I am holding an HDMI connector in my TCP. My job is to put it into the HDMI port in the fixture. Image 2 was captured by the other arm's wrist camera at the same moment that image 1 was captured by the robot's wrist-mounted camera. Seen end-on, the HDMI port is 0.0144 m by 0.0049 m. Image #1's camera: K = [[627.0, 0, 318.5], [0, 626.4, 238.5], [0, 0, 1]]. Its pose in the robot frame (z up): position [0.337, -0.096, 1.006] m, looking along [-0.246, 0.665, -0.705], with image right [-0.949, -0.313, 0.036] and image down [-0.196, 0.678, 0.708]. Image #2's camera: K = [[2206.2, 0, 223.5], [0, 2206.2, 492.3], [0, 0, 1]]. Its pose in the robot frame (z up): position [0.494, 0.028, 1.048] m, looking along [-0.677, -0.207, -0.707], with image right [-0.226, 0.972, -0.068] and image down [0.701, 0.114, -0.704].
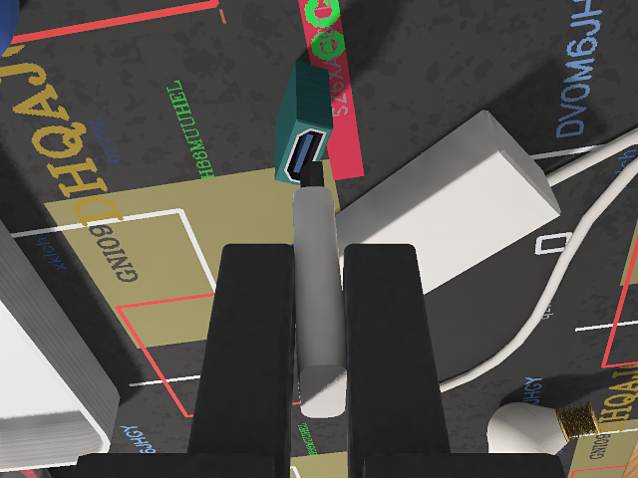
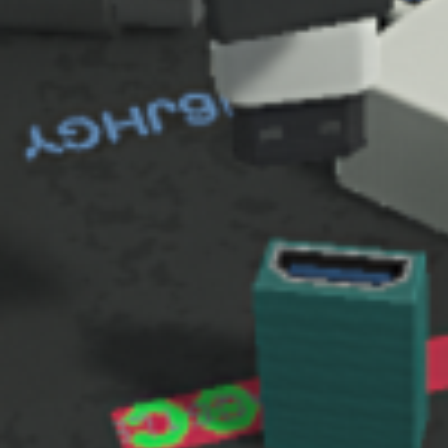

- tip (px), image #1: (311, 187)
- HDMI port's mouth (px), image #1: (303, 156)
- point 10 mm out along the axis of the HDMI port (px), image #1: (304, 184)
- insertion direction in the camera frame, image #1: [-0.04, -0.71, 0.71]
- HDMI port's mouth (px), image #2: (339, 268)
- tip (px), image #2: (300, 151)
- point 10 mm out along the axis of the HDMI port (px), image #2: (336, 195)
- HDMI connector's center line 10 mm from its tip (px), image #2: (295, 71)
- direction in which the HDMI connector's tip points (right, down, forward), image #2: [0.07, 0.71, 0.70]
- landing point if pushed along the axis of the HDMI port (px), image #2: (306, 263)
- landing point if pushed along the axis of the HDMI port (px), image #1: (309, 143)

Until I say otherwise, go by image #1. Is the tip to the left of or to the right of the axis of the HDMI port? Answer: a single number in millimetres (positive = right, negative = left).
+1.5

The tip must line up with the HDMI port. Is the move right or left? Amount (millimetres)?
1.5 mm left

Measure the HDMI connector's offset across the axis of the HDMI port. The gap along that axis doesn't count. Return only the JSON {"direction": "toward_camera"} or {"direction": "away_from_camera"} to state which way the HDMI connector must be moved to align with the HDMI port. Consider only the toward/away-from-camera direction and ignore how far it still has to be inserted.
{"direction": "away_from_camera"}

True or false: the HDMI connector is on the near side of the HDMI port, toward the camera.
True

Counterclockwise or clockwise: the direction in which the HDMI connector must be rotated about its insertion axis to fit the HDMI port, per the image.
clockwise
